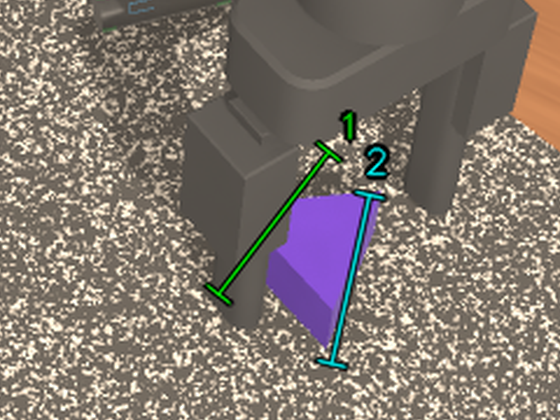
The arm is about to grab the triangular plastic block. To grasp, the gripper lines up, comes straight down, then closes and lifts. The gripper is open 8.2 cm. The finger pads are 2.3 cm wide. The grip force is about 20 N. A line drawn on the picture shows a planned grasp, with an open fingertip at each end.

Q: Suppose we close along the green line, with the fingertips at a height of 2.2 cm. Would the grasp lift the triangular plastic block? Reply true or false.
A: false
